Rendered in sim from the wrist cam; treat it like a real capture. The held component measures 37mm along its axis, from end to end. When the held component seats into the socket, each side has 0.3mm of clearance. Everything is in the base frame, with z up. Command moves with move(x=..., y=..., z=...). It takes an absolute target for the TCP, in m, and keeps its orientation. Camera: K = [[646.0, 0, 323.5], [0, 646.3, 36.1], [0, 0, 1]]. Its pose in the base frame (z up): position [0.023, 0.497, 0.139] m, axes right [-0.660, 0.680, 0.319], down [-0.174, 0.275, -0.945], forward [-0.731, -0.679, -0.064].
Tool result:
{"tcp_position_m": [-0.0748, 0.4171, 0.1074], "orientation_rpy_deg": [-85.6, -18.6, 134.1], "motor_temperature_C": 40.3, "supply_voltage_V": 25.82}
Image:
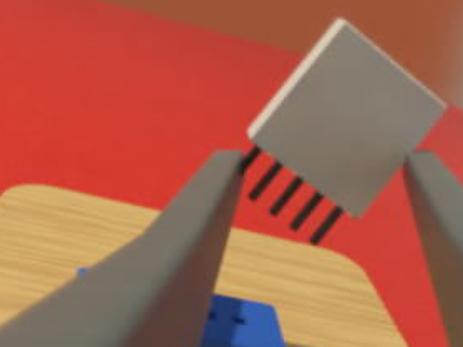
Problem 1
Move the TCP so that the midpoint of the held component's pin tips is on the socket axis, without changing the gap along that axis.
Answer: move(x=-0.0568, y=0.4210, z=0.1074)
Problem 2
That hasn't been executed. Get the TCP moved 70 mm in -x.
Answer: move(x=-0.1448, y=0.4171, z=0.1074)
